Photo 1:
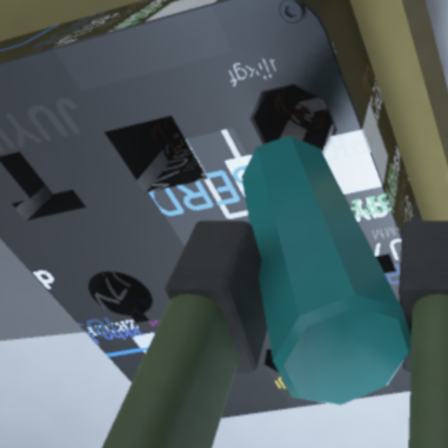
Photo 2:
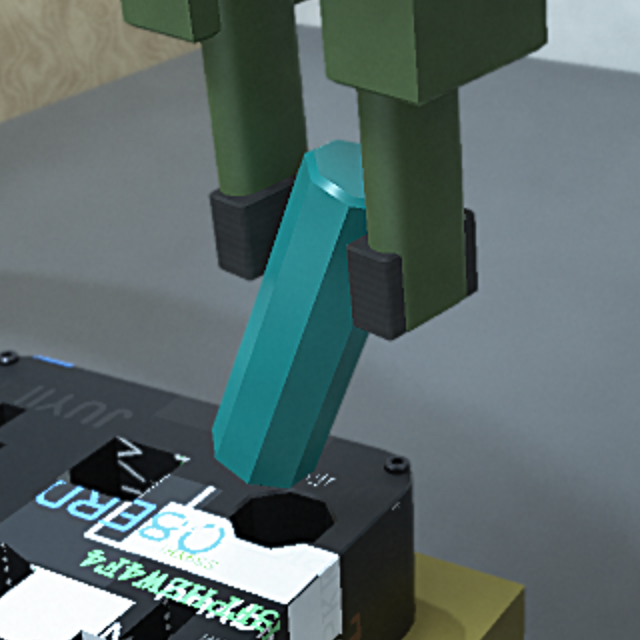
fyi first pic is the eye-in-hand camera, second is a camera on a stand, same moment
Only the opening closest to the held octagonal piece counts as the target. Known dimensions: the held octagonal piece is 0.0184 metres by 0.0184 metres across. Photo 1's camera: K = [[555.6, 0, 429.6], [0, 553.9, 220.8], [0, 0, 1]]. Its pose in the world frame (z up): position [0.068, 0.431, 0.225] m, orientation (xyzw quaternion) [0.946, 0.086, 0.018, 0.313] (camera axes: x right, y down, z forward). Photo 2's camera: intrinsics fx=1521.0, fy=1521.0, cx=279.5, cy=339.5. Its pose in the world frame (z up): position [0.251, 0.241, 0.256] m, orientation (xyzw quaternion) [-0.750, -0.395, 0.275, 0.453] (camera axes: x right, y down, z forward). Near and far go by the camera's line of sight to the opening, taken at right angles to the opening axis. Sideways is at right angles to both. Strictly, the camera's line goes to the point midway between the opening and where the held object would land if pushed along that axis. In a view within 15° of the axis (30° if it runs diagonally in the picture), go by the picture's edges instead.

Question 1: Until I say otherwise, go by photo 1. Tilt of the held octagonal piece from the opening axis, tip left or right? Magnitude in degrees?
left, 16 degrees
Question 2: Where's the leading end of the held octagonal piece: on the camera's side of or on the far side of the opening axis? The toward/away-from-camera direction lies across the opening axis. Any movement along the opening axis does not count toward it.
far side
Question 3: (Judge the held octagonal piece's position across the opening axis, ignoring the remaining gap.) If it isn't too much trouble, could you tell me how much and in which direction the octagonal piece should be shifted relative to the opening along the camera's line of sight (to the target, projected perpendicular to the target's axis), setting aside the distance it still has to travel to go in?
3.5 mm toward the camera
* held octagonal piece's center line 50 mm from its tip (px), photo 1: (330, 305)
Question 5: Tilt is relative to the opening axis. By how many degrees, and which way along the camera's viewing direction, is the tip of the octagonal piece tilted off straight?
16° away from the camera
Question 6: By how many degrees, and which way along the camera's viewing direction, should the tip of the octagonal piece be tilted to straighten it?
16° toward the camera
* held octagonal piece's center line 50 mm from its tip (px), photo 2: (342, 232)
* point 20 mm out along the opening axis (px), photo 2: (275, 424)
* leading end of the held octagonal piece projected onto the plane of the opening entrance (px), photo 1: (301, 141)
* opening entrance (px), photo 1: (293, 124)
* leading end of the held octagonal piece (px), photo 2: (261, 454)
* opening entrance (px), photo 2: (281, 517)
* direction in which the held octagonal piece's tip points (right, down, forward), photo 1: [-0.35, -0.47, 0.81]
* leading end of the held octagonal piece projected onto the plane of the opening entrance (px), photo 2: (266, 530)
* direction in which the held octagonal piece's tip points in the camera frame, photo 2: [-0.27, 0.76, 0.59]
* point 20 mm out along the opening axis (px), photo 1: (273, 165)
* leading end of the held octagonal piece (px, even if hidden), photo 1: (286, 175)
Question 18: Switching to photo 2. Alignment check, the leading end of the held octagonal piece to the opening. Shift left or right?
right
